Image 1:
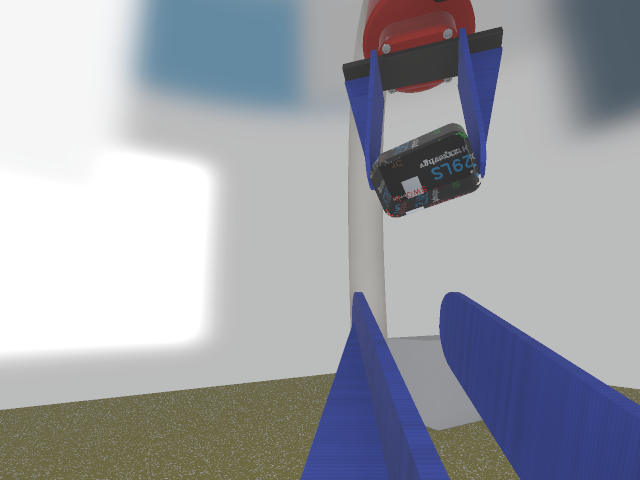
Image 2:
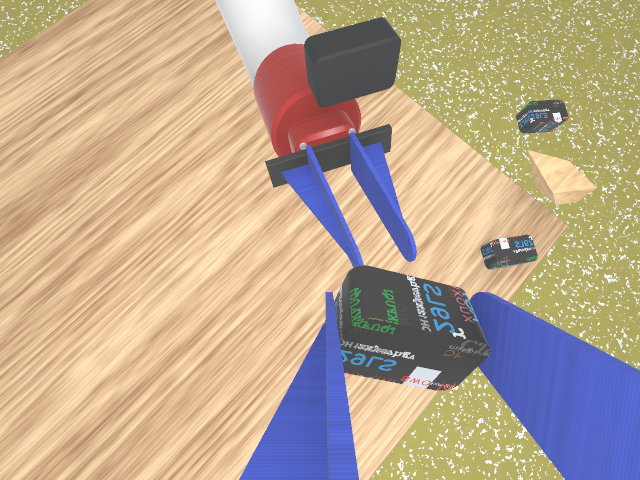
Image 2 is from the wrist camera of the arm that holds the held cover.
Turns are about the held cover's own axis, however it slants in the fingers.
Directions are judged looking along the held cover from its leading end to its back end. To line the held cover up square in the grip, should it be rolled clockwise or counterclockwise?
clockwise
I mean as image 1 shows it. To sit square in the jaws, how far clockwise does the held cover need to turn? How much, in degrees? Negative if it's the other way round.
16
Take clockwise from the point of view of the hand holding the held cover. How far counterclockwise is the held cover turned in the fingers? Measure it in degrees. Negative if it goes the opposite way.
-16
